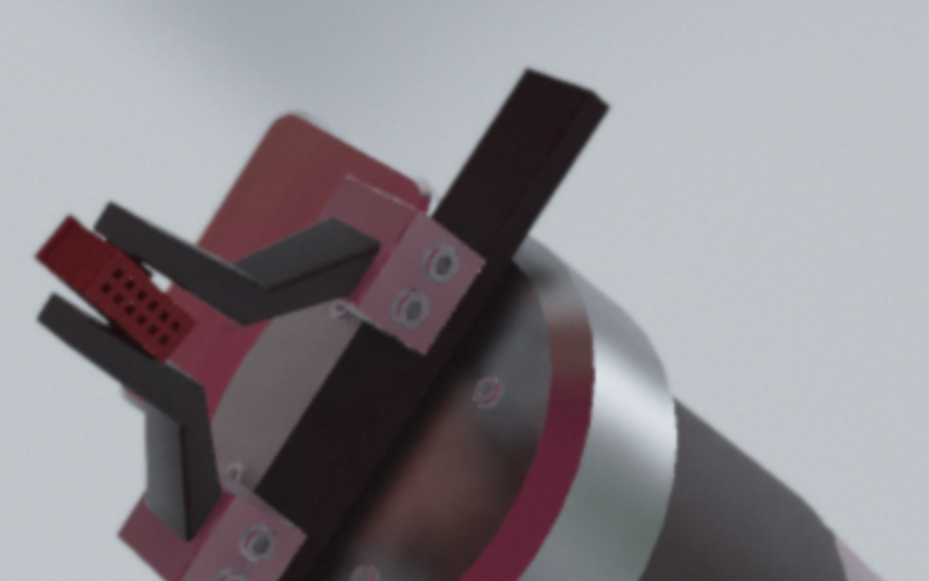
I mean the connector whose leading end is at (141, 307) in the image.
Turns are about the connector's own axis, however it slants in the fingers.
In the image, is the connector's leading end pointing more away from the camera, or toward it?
toward

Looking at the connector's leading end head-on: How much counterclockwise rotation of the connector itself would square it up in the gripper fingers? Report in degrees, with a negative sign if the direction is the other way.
9

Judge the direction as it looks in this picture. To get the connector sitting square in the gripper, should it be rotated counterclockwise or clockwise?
counterclockwise

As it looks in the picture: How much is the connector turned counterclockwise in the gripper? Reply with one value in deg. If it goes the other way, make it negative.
-9

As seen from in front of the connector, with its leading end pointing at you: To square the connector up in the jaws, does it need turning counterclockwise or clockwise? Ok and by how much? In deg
counterclockwise, 9°
